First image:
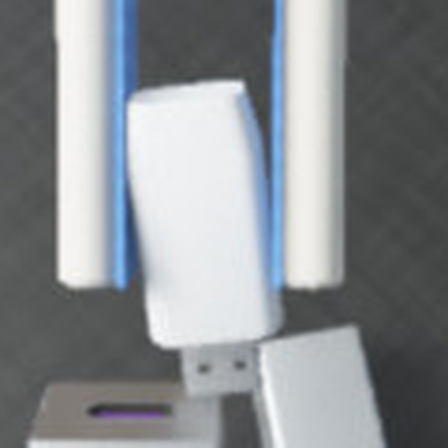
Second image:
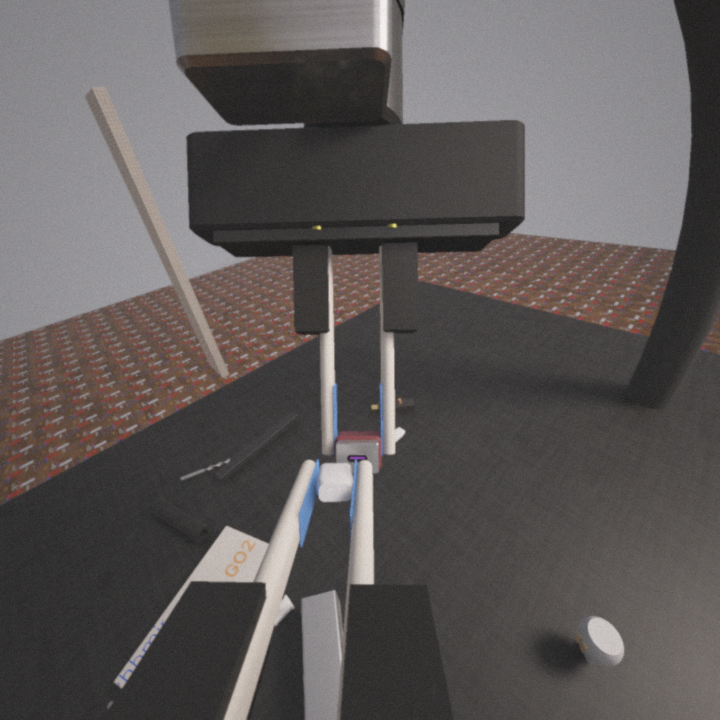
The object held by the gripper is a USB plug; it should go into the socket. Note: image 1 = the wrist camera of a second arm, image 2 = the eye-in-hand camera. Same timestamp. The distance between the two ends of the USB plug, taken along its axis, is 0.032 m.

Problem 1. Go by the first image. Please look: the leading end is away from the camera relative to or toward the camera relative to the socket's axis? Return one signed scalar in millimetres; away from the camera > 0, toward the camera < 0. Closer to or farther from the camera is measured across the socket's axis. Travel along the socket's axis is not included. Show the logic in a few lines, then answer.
The first image: leading end at (226, 389), socket at (130, 410)
The second image: leading end at (335, 467), socket at (357, 458)
Let g be the gap along the axis, d the offset away from the first image's camera, and s the offset to the right in the first image
s ≈ 10.0 mm
In the first image it looks 1.6 mm out along the axis: 0.88 g + 0.47 d - 0.02 s = 1.6
In the second image it looks 5.2 mm out along the axis: 0.25 g + 0.94 d + 0.24 s = 5.2
Solving: g = 0.5 mm, d = 2.8 mm
Answer: 2.8
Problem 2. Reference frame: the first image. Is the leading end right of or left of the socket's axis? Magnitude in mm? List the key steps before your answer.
Leading end at (226, 389), socket at (130, 410)
Gap along the axis ≈ 0.6 mm
Pushed straight in, it lands at (226, 394)
Its miss has a component of 96.0 px right
Scale that way ≈ 9.65 px/mm
Offset = 96.0 / 9.65 = 9.9 mm
Answer: Right, 9.9 mm
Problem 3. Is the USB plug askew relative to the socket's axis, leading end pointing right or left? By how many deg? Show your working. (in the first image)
Leading end at (226, 389)
30 mm back along its center line: (189, 115)
If it were straight, that would be at (223, 112)
The difference has a component of 34.2 px left
At about 10.19 px/mm, that's 34.2 / 10.19 = 3.4 mm
Its tail end leans asin(3.4 / 30) = 7° that way, so its leading end points right
Answer: Right, 7°
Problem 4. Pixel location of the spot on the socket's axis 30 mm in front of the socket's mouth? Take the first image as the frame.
(121, 127)
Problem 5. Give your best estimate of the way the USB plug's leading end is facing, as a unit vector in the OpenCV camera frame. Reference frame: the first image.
[0.11, 0.95, 0.28]
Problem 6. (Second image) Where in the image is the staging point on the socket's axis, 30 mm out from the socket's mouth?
(353, 480)
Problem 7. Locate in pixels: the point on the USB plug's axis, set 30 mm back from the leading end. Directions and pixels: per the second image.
(335, 490)
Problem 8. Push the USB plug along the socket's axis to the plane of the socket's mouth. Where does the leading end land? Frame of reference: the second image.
(335, 466)
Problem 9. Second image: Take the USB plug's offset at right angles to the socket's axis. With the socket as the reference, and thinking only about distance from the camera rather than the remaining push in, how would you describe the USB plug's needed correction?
Closer to the camera
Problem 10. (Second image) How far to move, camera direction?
6.2 mm toward the camera.
